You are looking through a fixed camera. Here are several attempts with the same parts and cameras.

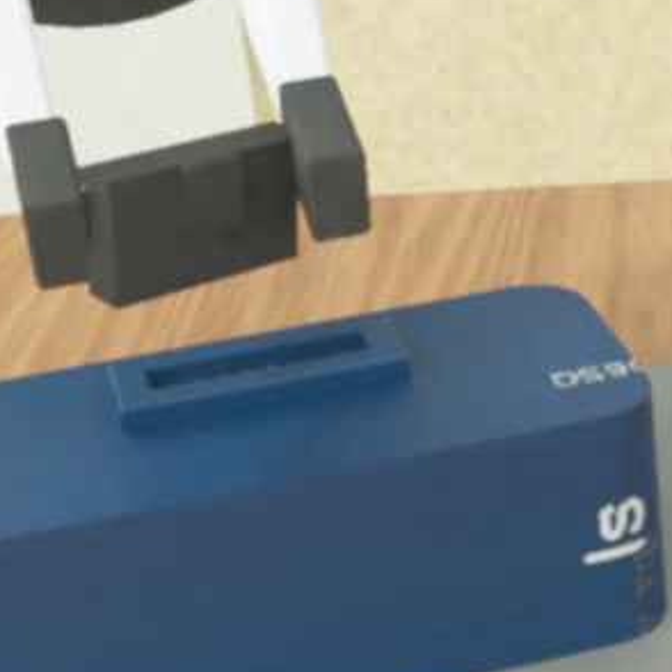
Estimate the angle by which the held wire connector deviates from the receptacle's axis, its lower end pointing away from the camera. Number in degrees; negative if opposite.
3

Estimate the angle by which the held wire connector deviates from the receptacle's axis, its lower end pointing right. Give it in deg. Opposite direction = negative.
-8

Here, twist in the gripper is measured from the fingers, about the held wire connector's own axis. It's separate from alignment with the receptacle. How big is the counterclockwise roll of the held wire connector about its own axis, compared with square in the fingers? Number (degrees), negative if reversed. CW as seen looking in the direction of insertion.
28

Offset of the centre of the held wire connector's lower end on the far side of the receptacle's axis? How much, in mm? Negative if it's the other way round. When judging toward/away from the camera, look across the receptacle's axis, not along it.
0

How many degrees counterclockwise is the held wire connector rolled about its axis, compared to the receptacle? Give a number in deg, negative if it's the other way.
28
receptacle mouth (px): [257, 359]

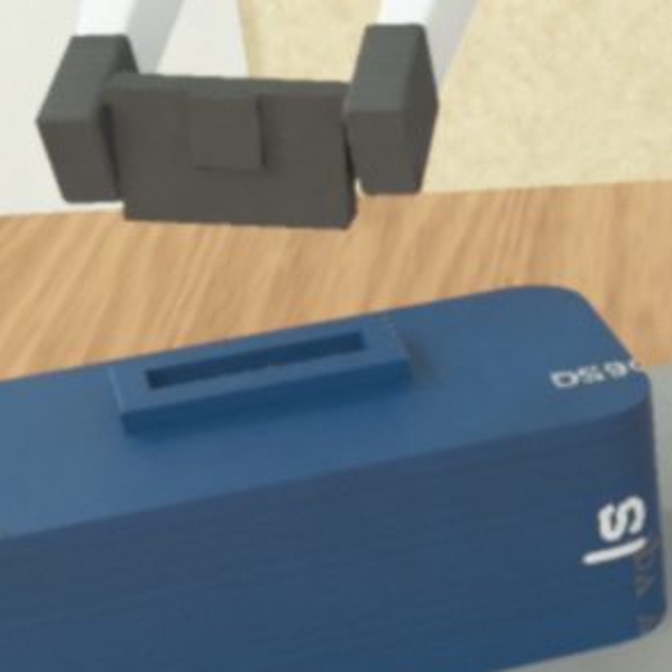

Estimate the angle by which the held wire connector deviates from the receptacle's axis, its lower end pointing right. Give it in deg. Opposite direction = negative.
-4

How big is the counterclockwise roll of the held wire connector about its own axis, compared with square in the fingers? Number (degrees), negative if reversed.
0

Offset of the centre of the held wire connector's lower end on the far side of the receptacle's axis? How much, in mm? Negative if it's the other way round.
-7

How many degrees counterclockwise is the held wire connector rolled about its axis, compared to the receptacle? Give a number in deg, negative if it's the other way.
-23
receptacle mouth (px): [257, 359]

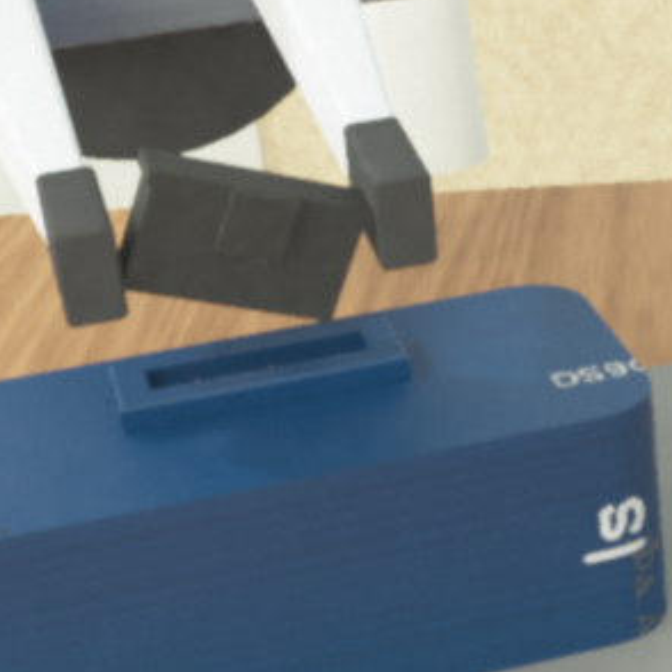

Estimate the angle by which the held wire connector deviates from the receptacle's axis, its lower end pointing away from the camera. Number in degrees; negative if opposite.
7

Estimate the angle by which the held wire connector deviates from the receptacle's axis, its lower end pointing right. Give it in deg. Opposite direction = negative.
-24

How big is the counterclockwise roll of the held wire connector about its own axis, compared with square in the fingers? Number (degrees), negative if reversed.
1

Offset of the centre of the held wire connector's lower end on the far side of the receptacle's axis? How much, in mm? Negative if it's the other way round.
1

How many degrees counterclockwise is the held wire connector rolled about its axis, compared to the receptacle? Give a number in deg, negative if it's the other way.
4
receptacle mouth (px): [257, 359]

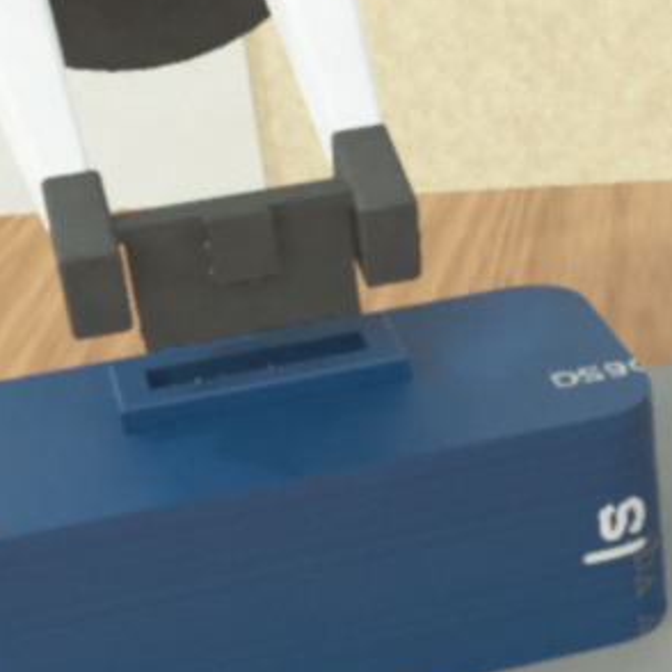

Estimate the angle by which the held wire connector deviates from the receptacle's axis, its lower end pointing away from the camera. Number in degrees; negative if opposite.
0

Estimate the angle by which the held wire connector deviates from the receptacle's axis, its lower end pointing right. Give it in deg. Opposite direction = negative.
0

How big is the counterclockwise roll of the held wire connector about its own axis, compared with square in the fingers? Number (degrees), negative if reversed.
0

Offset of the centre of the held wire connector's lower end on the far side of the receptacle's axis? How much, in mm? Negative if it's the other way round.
0

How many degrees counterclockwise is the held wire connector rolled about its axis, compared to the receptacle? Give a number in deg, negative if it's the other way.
0
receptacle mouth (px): [257, 359]

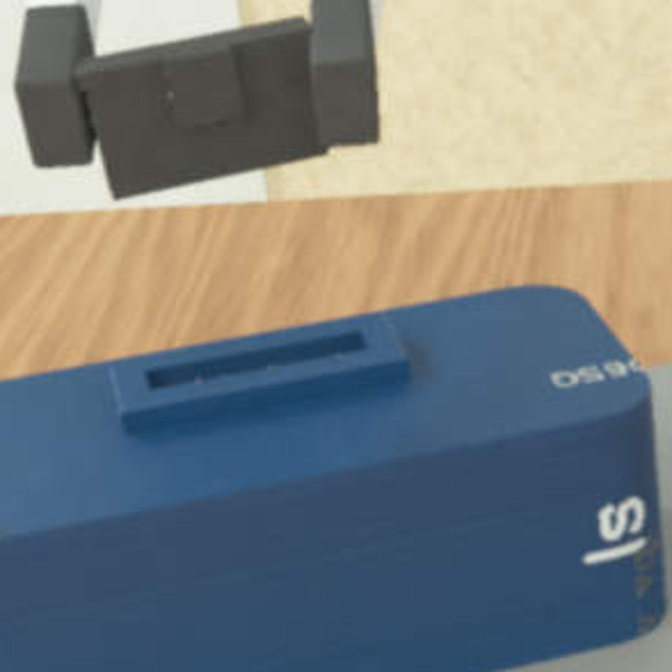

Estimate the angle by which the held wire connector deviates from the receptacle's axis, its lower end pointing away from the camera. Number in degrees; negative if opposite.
2

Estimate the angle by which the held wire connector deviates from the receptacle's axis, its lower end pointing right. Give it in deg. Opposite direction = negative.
2

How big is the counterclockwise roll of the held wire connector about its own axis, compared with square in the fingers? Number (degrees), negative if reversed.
13

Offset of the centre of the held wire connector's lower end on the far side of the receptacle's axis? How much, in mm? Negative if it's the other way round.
7

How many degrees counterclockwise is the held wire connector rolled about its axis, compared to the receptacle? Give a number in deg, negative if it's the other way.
1
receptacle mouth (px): [257, 359]
